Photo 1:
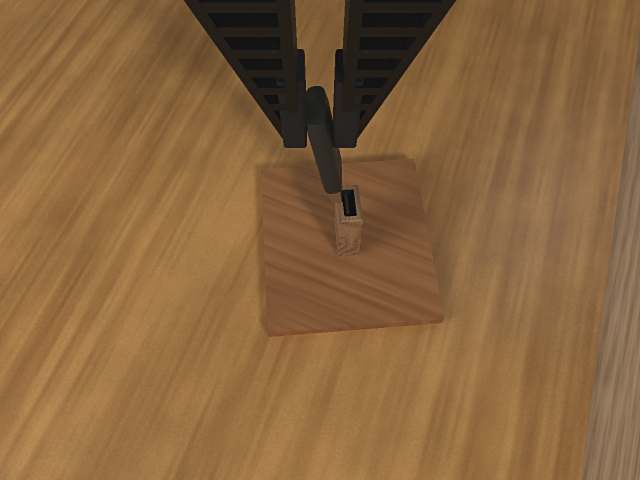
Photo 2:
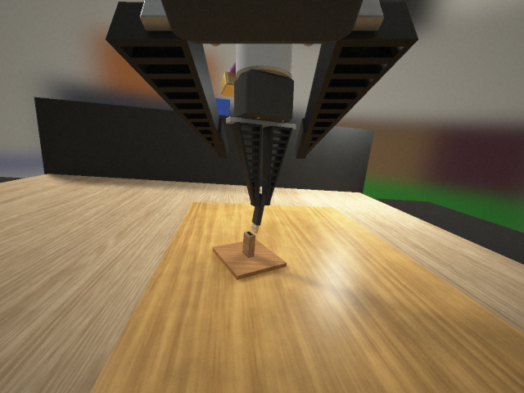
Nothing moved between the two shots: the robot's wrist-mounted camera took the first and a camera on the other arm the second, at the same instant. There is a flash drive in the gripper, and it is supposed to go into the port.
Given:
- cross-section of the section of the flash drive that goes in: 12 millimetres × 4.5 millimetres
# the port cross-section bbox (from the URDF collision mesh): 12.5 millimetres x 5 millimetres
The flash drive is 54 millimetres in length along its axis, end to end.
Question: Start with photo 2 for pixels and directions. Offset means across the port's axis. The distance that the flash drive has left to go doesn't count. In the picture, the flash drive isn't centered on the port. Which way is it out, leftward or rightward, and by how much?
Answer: Rightward, 6 mm
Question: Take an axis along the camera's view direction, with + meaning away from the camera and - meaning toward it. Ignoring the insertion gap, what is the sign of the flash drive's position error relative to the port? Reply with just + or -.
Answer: -
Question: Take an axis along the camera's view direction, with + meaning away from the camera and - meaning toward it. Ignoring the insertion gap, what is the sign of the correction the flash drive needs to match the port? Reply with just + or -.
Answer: +
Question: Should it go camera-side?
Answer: No.
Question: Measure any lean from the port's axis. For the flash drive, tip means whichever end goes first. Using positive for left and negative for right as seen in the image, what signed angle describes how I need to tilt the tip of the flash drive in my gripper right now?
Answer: -7°
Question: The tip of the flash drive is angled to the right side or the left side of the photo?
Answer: It is angled to the left side.
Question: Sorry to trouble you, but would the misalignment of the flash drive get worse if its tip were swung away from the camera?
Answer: No
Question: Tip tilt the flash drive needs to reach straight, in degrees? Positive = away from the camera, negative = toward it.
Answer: +5°
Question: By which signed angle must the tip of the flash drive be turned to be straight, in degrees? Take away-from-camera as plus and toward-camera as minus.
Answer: +5°
